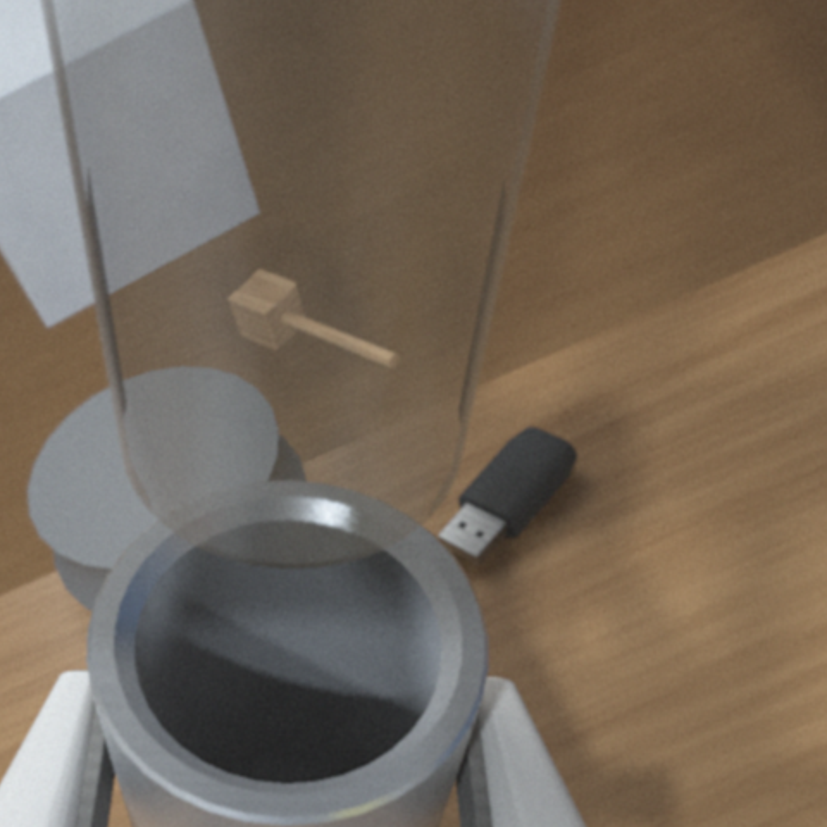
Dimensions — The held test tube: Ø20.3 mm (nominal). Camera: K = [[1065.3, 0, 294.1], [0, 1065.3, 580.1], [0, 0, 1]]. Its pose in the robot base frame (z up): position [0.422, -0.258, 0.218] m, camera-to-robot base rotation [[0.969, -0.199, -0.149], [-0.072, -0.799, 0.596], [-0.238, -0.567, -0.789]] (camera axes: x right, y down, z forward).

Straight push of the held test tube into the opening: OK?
Yes. It's lined up and straight, so guide it straight in.

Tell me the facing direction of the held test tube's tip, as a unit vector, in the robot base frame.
[-0.25, 0.04, -0.97]

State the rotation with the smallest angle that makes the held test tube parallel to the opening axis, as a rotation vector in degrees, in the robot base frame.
[0, 0, 0]

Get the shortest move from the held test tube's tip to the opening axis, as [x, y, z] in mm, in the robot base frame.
[0.0, 0.0, 0.0]

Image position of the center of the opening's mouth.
(288, 631)

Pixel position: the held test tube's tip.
(291, 441)

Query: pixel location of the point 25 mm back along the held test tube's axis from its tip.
(299, 28)

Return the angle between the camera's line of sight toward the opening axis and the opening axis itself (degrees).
32.0°

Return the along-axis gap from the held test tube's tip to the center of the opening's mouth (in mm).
21.7 mm

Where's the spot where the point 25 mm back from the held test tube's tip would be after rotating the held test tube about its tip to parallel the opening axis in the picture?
(299, 28)

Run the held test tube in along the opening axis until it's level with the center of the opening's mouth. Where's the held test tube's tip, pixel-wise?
(288, 631)

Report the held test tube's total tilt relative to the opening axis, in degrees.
0.0°
